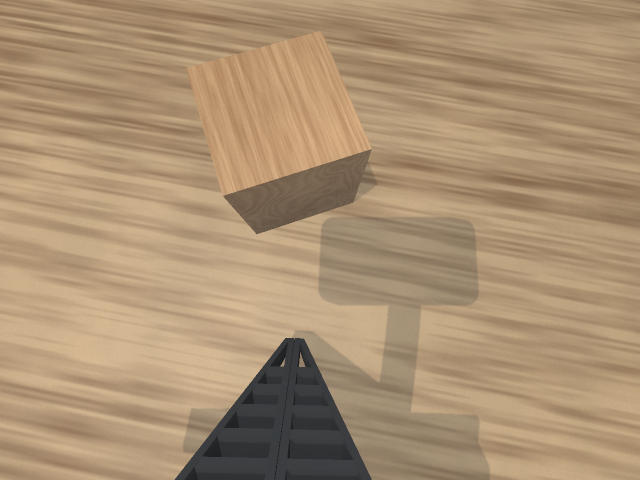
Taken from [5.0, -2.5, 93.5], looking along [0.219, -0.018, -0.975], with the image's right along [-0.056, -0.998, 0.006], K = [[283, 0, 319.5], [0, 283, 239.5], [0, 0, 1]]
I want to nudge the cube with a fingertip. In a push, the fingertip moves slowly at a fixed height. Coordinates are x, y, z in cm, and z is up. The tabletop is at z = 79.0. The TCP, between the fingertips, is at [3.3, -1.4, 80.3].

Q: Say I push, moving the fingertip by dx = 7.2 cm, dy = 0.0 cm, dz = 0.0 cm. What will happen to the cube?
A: It slides along with almost no turn.

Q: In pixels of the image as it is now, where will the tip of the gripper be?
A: [288, 191]

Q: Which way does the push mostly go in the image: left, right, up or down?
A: up

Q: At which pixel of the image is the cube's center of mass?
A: [284, 147]
